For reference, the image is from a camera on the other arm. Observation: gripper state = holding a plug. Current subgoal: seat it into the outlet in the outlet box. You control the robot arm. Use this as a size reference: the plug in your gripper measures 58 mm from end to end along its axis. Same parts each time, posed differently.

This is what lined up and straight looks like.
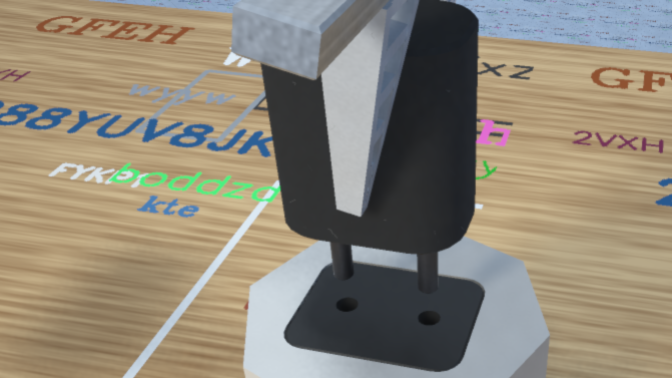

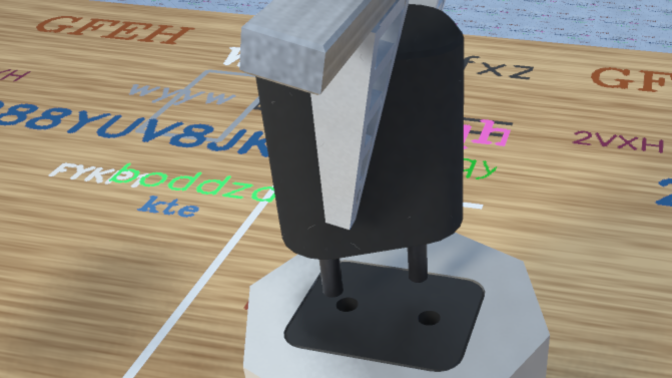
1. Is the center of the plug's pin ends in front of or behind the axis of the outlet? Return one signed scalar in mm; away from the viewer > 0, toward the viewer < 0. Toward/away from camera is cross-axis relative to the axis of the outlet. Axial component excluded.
+4
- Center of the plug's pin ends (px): (376, 285)

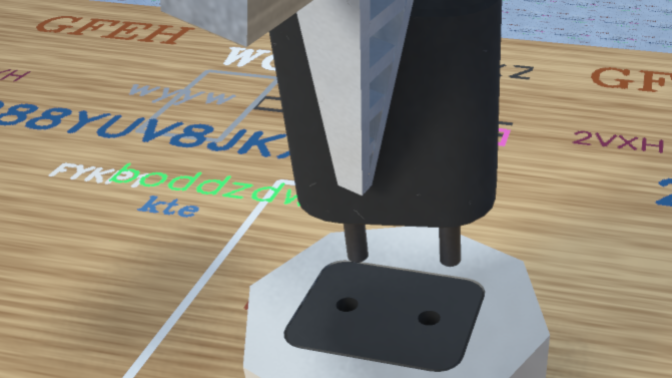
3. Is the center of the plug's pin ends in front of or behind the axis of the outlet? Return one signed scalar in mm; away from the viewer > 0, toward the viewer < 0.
-4
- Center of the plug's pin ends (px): (404, 259)

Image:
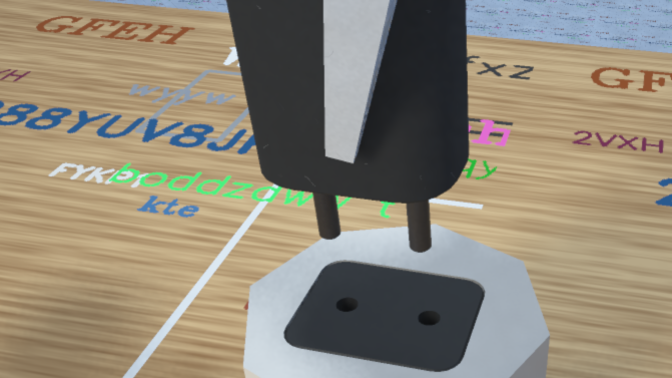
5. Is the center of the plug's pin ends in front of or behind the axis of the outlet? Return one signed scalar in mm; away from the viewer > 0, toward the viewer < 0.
-6
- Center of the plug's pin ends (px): (375, 241)

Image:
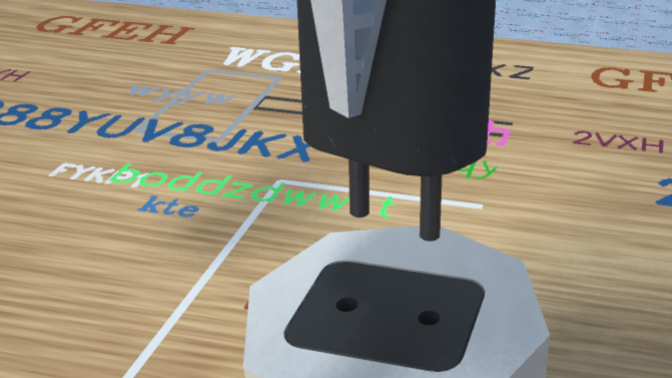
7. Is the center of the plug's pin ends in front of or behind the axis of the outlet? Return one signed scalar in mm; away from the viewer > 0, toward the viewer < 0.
+6
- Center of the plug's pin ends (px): (393, 226)

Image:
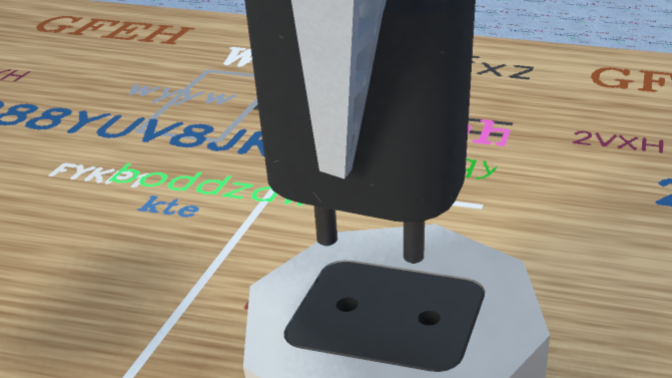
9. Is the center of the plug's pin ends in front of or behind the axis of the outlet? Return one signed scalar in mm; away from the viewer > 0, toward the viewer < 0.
+1
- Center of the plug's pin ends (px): (370, 249)

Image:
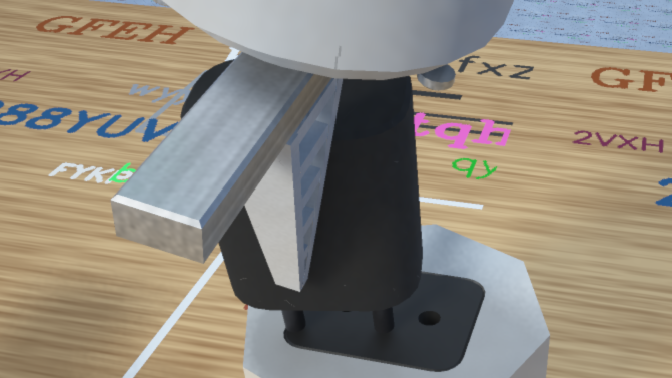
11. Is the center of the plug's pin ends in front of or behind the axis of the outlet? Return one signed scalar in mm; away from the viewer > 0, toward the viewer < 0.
-4
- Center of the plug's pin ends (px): (340, 326)

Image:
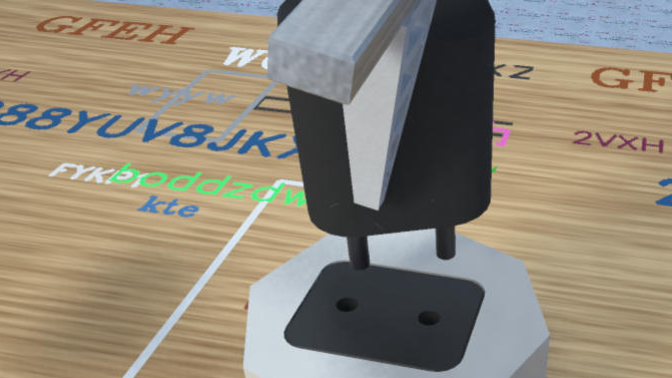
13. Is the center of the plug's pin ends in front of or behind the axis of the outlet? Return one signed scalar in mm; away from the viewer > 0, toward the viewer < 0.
+6
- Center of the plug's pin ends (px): (403, 260)
